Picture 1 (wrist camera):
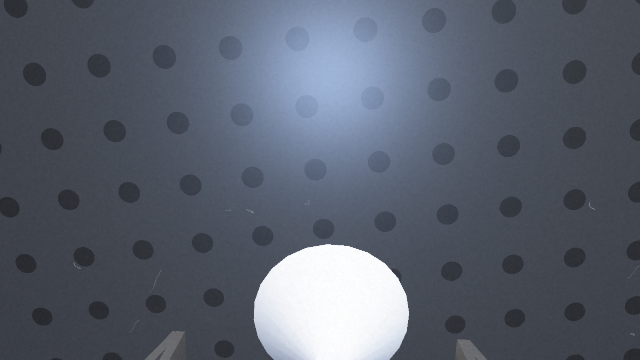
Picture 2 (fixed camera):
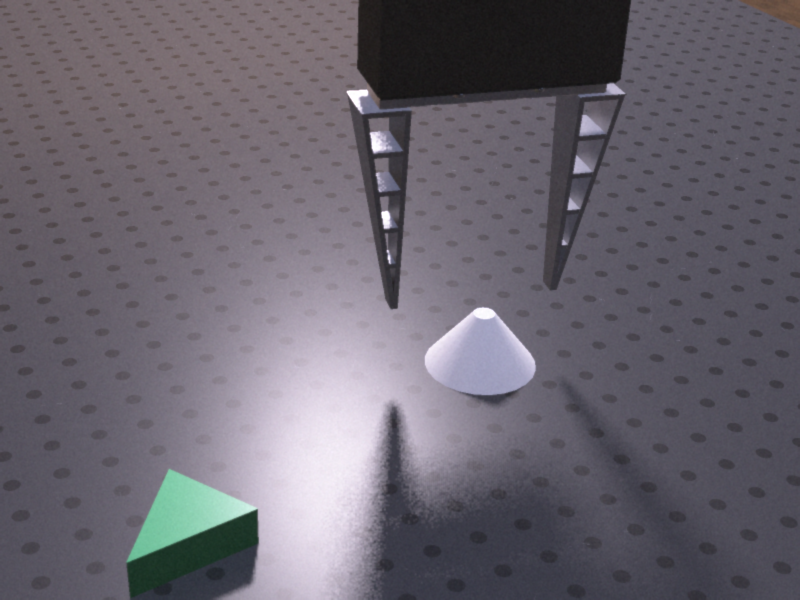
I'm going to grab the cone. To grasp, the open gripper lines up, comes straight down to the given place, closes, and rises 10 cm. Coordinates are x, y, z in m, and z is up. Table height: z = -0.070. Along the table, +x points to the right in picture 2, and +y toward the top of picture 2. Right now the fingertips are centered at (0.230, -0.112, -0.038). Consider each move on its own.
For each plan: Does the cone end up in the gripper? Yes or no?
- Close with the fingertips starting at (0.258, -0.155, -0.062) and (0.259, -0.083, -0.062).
No
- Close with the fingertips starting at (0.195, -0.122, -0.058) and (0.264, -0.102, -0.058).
No
